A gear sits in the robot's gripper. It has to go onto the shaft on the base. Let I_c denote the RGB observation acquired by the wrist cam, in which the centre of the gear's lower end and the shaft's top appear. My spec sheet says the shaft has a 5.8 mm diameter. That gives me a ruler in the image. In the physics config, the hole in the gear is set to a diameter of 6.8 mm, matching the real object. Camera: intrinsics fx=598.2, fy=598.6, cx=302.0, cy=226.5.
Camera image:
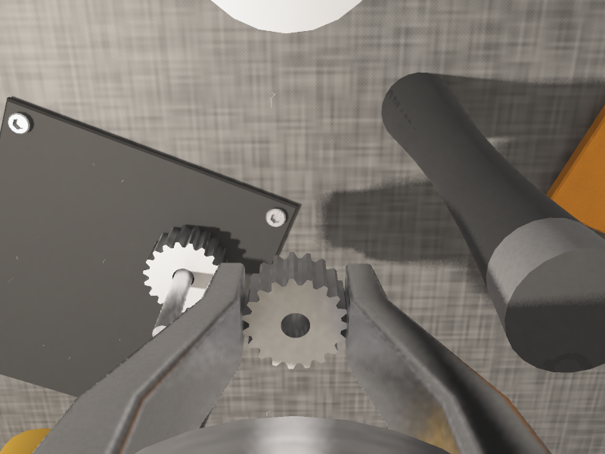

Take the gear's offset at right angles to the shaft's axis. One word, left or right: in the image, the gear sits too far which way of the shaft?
right

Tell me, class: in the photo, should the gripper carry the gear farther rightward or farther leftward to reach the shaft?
It should carry it farther leftward.

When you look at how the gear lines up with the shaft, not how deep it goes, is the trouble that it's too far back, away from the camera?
No

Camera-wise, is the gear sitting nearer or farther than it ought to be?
nearer

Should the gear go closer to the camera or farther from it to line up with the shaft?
Farther
